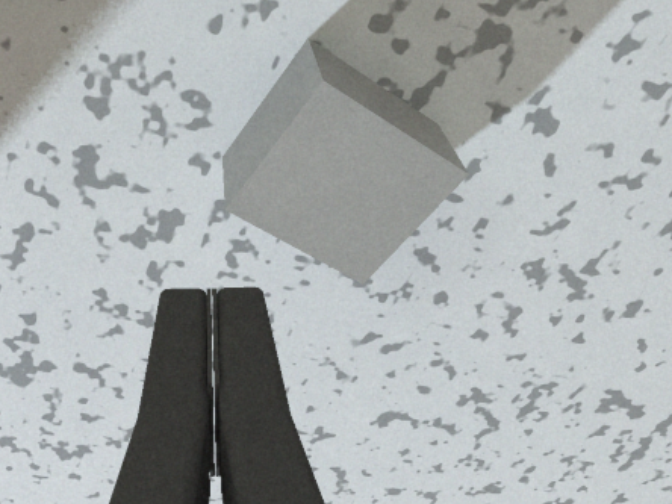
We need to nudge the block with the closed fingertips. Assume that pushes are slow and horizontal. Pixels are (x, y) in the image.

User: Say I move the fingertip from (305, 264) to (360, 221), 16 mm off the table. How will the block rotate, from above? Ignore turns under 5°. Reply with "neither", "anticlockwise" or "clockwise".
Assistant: anticlockwise
